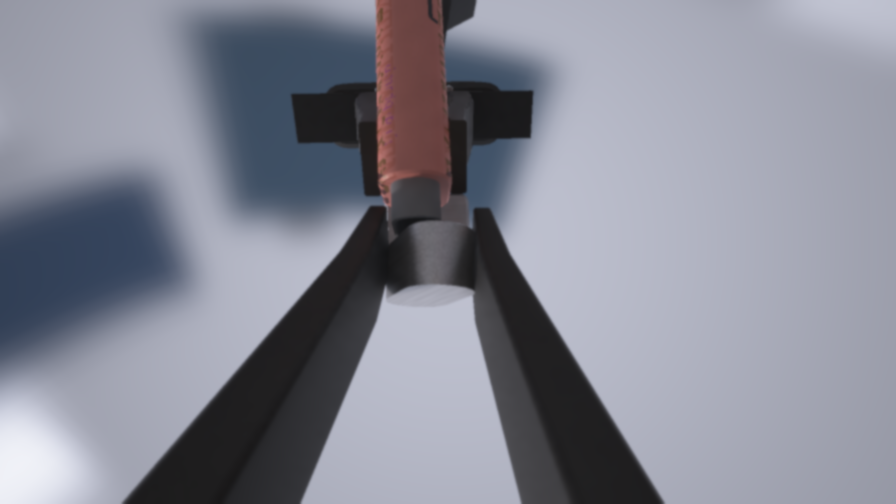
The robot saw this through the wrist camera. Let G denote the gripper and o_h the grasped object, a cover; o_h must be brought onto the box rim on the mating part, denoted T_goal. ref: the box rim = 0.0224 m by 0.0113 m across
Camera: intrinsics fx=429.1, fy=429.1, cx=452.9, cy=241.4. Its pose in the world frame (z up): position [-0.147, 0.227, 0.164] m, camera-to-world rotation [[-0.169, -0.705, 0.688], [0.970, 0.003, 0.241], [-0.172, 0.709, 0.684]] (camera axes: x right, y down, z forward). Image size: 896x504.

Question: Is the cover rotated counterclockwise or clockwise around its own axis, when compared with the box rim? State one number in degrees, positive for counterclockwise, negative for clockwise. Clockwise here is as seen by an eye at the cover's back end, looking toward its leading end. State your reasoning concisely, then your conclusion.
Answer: Across its leading end, its midline runs from (398, 234) to (459, 244)
Matched to the box rim, that would run from (396, 238) to (462, 240)
So it's rolled about 22° clockwise
Answer: -22

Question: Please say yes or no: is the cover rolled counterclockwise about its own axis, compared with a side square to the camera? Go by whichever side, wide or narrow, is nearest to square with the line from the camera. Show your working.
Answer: Across its leading end, its midline runs from (398, 234) to (459, 244)
Square to the camera, that would run from (396, 238) to (462, 240)
So it's rolled about 22° clockwise
Answer: no

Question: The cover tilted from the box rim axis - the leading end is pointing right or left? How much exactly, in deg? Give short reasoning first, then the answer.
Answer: Leading end at (429, 239)
10 mm back along its center line: (428, 280)
If it were straight, that would be at (431, 281)
The difference has a component of 3.1 px left
At about 4.33 px/mm, that's 3.1 / 4.33 = 0.7 mm
Its back end leans asin(0.7 / 10) = 4° that way, so its leading end points right
Answer: 4 deg right

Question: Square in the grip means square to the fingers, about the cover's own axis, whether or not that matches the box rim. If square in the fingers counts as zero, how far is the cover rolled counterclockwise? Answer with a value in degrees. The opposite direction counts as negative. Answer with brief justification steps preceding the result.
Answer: Across its leading end, its midline runs from (398, 234) to (459, 244)
Square in the fingers, that would run from (396, 239) to (462, 240)
So it's rolled about 24° clockwise
Answer: -24

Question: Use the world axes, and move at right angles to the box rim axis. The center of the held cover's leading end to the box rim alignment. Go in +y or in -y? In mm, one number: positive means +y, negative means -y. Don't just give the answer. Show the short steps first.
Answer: Move right ≈ -2.8 mm, along [-0.09, 0.98, -0.15]
Move away from the camera ≈ -0.1 mm, along [0.51, 0.18, 0.84]
y: -2.8 × 0.98 + -0.1 × 0.18 = -2.8 mm
Answer: -2.8

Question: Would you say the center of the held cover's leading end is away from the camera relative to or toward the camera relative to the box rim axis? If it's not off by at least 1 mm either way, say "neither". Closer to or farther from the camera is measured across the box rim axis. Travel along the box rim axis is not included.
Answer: neither

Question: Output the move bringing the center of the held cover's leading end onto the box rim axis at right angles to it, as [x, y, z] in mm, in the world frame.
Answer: [0.2, -2.8, 0.4]

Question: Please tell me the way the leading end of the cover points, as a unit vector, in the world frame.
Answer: [0.89, 0.08, -0.46]

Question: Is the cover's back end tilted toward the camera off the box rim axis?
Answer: yes

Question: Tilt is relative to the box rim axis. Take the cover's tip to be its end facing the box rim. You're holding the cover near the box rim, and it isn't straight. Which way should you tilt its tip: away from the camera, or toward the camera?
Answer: toward

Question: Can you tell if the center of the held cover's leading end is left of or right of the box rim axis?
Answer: right

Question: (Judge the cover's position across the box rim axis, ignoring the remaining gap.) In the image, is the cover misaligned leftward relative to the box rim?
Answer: No

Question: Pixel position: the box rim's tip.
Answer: (417, 229)

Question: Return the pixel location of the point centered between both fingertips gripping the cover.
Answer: (430, 240)

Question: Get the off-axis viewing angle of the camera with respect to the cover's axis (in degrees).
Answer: 71

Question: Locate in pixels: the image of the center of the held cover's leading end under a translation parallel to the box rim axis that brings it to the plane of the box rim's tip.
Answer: (429, 229)
